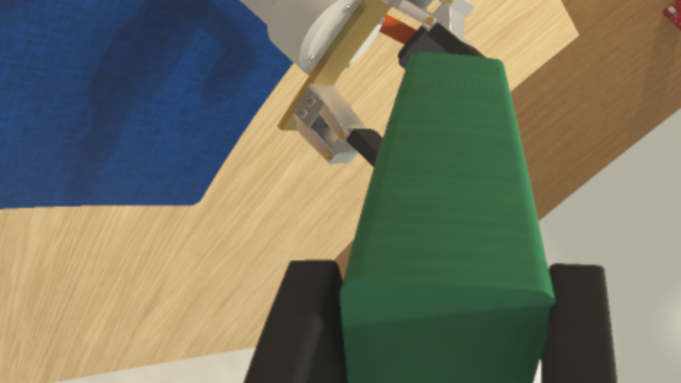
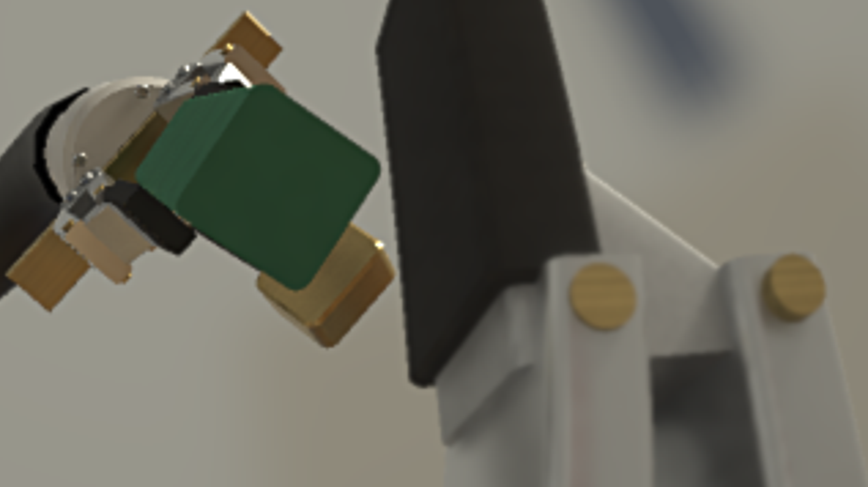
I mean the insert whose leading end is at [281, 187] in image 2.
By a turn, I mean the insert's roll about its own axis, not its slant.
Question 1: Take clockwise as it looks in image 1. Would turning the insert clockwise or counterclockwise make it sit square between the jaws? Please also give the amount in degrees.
Counterclockwise, 8°
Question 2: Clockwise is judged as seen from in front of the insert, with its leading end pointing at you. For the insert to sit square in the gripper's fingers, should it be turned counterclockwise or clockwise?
Clockwise
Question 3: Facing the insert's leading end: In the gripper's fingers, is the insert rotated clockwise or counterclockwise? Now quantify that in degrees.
Counterclockwise, 8°
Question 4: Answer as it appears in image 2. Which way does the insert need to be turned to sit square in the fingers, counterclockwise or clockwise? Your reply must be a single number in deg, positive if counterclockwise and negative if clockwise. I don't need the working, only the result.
-8
